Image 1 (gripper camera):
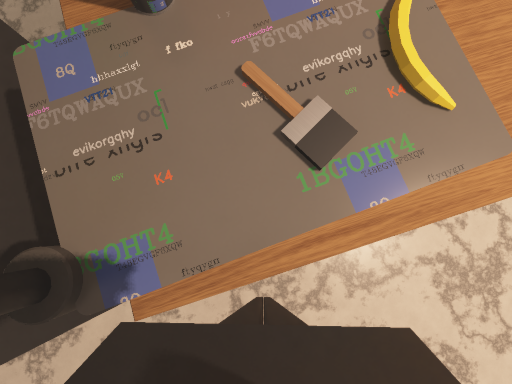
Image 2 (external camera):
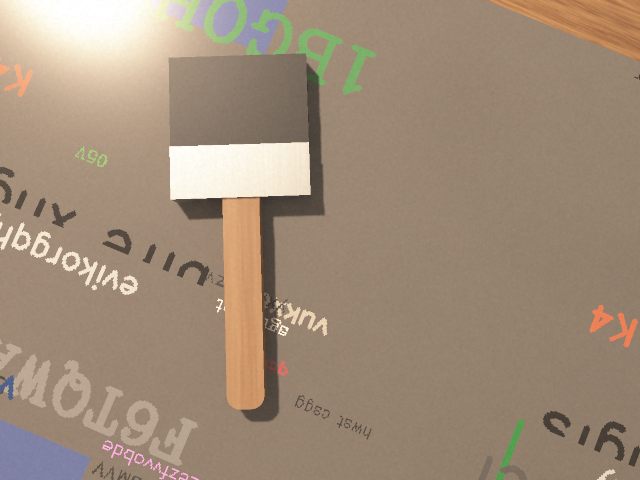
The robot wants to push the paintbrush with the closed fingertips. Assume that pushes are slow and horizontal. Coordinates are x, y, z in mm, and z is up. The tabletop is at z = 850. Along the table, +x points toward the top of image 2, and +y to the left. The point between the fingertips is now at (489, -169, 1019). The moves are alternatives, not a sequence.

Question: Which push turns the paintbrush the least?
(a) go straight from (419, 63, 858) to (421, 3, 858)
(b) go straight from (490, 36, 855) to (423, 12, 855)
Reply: (b)

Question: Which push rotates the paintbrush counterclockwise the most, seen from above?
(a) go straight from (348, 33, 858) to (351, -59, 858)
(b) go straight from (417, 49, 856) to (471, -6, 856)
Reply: (a)
